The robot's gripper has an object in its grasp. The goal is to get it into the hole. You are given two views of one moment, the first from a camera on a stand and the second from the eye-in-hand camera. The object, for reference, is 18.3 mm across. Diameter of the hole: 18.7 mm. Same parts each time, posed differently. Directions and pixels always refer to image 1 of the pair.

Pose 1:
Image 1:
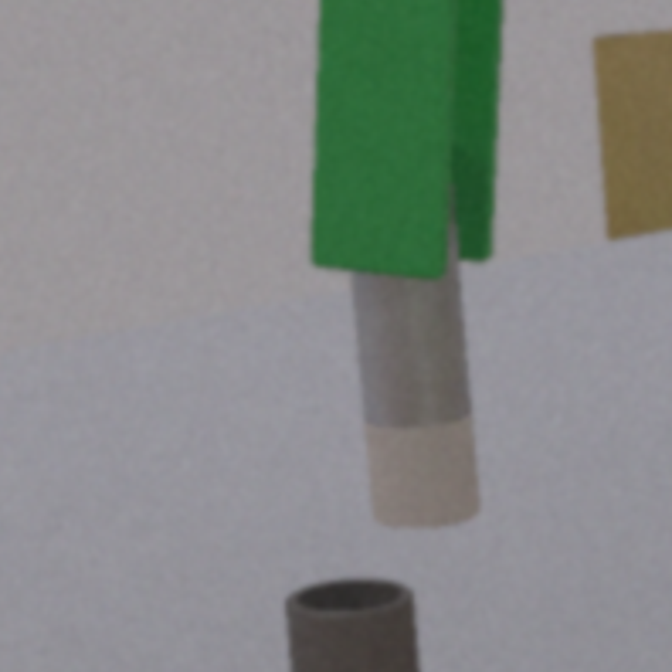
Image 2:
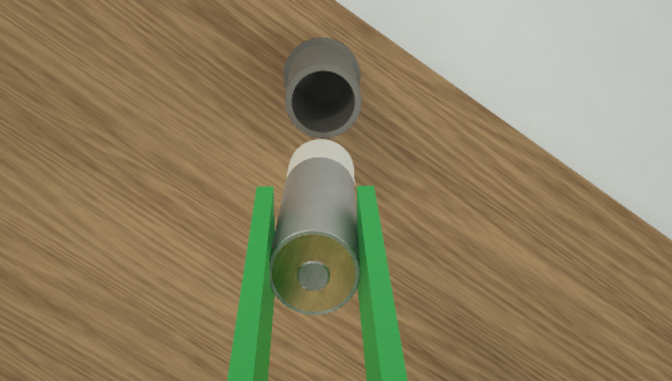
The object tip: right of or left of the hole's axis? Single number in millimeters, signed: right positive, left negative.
14.4
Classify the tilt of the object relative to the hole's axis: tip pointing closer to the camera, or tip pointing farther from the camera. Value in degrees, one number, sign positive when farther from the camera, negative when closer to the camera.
2
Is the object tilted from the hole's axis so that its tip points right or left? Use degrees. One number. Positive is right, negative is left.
1
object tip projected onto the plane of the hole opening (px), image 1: (433,602)

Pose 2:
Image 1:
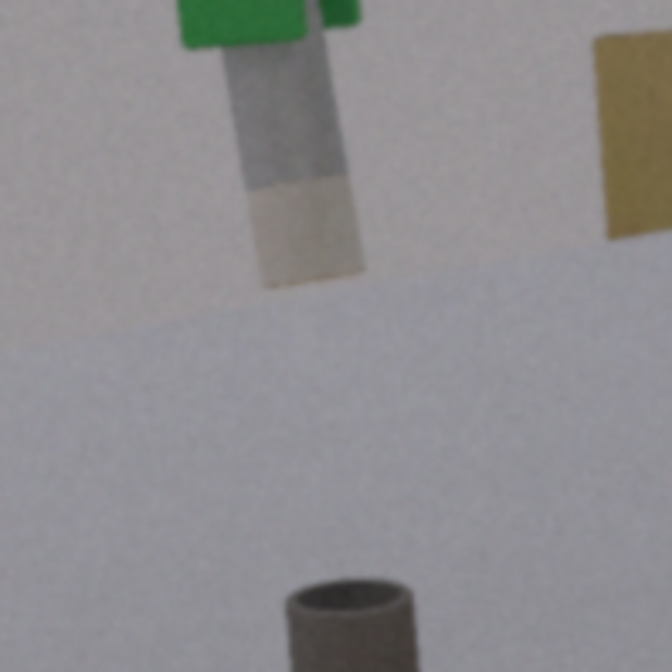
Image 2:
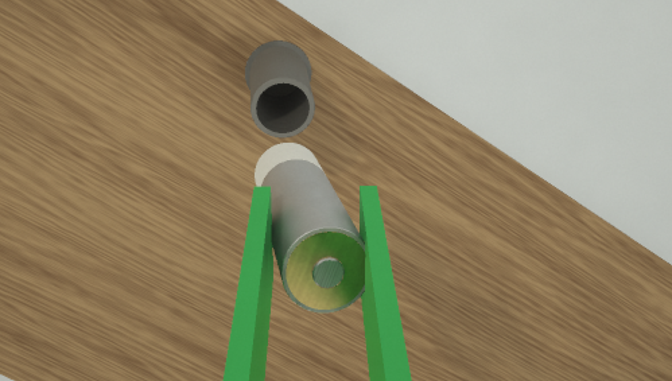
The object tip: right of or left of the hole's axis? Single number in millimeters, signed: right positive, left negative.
-1.6
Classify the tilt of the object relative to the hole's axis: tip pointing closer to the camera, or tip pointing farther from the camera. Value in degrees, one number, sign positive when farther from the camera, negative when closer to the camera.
-7
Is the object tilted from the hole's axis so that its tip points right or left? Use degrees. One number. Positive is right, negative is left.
5
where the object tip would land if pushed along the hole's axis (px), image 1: (339,597)

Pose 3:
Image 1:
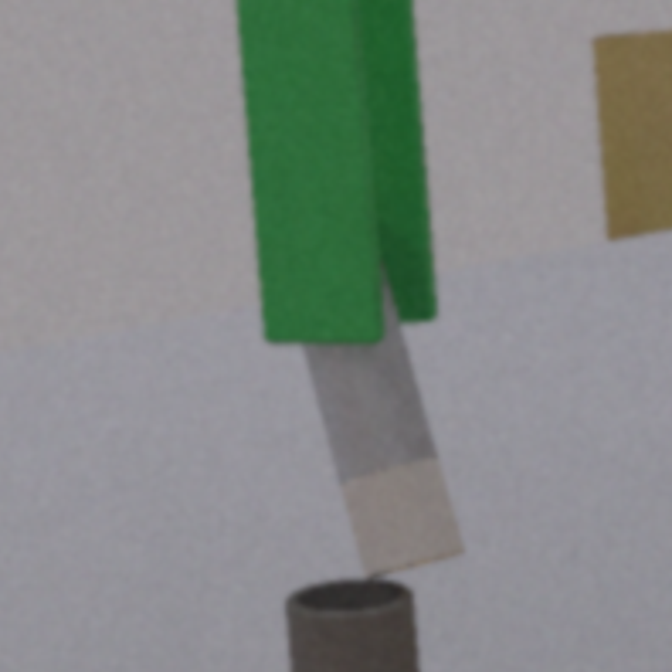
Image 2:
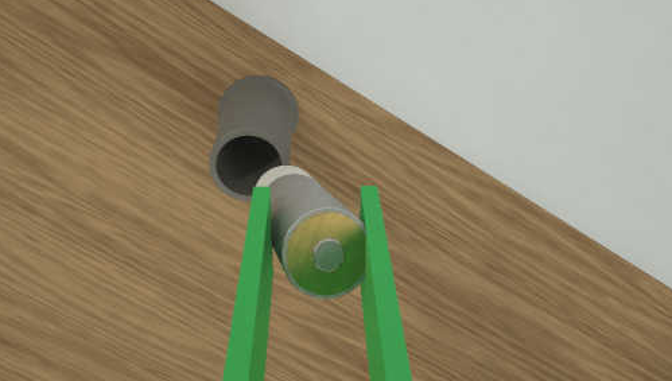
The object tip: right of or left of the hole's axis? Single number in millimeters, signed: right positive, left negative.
12.0
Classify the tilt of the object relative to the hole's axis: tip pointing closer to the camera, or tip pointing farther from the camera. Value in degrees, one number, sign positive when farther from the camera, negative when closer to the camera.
-17
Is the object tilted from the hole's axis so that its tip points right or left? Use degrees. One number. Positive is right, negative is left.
11
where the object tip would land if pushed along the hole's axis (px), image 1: (417,582)

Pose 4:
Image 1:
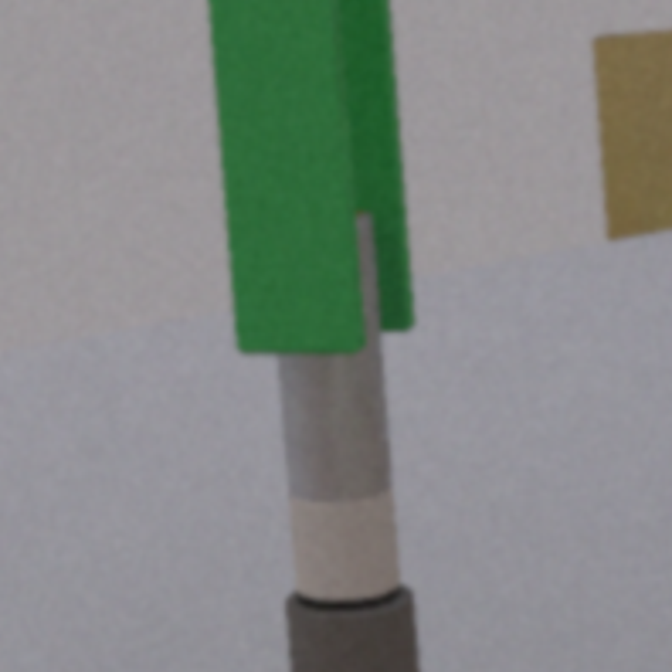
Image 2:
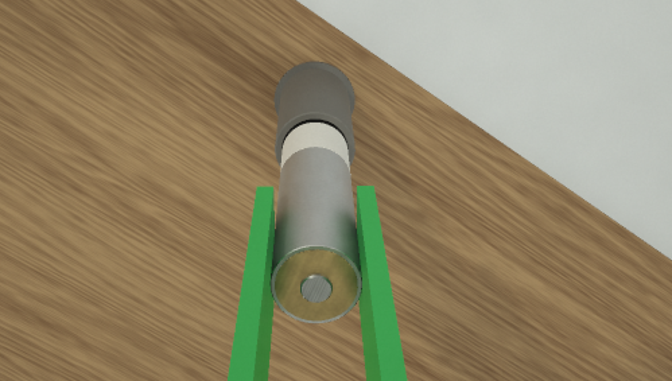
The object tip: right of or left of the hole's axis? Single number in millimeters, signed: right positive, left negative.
0.0
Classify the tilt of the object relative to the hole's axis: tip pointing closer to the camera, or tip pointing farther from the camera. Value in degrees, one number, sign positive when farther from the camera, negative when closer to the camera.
0
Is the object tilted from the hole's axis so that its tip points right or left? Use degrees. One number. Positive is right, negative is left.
0
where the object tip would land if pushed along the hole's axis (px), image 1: (349,595)

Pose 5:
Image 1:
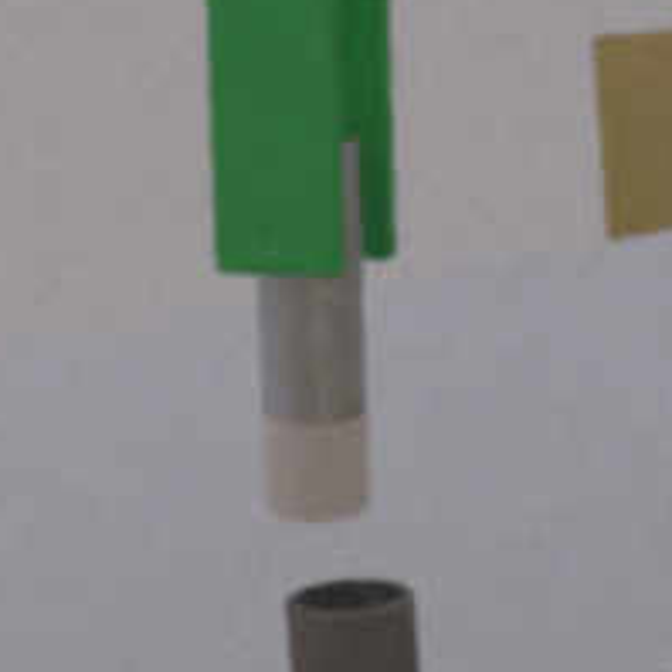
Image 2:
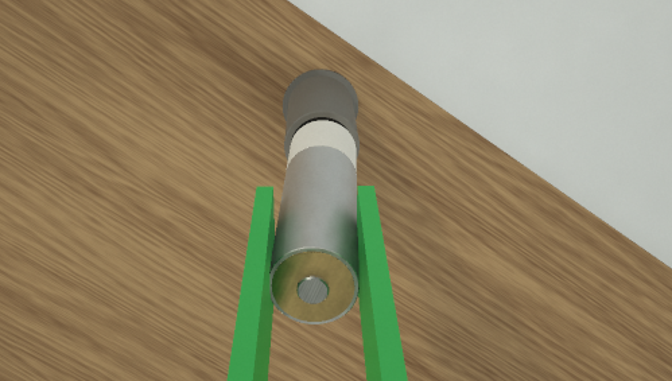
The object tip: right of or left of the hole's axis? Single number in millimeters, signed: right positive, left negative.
-4.2
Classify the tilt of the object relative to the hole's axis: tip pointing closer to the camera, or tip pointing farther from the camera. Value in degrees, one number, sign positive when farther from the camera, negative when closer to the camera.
4
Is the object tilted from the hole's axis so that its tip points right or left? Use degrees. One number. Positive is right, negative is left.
-3
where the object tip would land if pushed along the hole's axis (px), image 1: (325,593)
